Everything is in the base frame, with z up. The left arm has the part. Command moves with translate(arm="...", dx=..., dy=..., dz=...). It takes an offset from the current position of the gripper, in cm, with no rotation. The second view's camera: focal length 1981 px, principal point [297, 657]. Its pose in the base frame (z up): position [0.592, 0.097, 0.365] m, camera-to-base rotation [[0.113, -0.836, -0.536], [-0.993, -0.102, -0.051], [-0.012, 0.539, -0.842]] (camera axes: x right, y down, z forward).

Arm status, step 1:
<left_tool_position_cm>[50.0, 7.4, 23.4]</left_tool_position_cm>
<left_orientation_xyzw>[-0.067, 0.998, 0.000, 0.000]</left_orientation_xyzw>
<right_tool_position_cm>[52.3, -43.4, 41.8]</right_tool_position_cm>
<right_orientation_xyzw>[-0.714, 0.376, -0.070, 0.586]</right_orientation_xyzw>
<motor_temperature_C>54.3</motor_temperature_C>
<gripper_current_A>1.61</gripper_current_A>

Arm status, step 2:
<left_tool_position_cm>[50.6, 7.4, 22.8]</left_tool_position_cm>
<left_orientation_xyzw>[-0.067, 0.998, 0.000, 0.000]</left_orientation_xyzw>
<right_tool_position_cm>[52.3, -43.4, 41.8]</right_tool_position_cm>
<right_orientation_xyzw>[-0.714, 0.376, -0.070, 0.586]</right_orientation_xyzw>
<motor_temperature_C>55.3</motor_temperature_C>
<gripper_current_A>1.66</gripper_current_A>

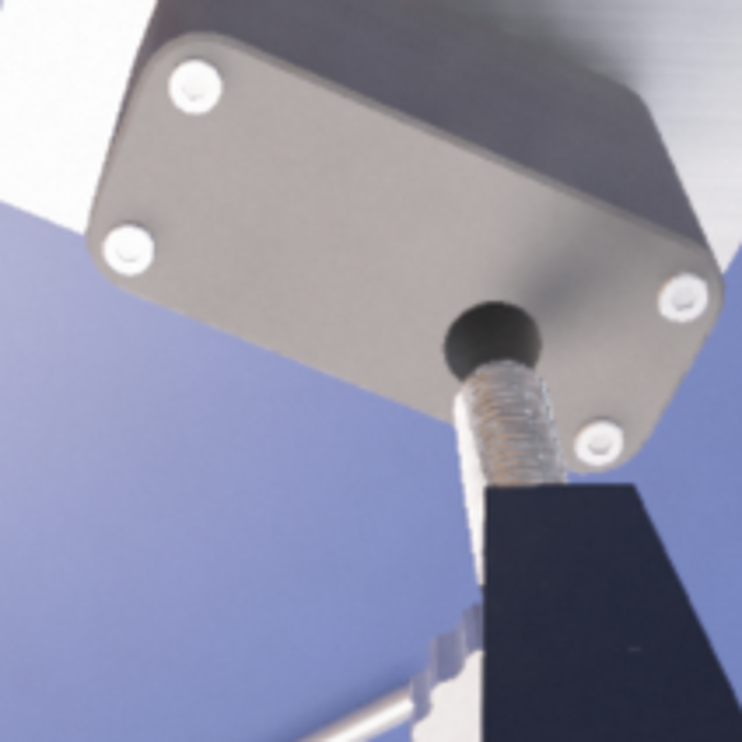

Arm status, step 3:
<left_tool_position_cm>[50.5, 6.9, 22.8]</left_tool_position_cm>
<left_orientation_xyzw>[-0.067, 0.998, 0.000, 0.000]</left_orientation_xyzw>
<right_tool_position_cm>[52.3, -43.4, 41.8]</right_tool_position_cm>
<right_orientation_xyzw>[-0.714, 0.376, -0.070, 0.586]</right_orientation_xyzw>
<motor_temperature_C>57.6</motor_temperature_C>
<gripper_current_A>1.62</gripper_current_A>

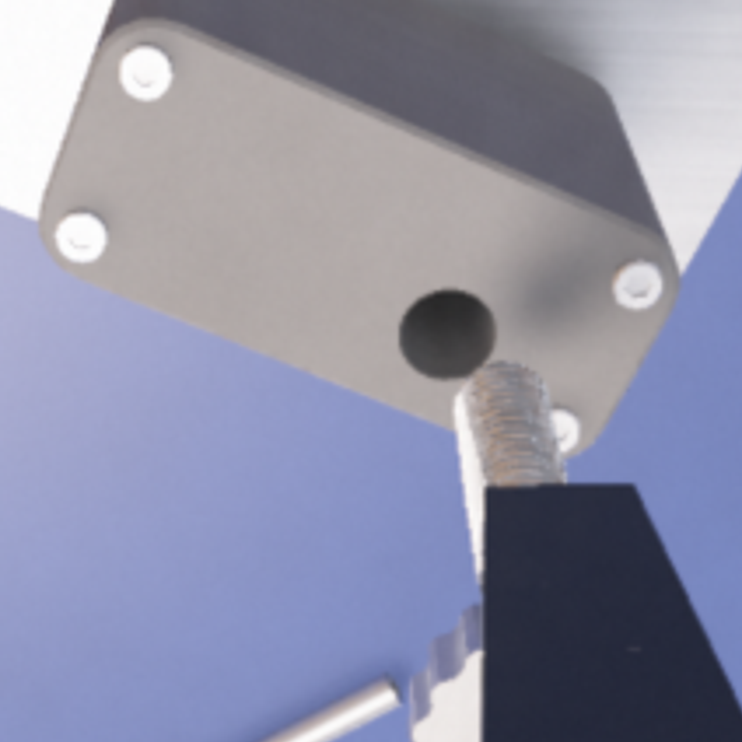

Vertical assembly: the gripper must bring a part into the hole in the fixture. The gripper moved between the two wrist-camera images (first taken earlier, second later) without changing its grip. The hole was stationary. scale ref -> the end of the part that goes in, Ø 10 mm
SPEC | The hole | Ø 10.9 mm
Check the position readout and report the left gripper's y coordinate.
6.9
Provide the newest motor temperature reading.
57.6 C
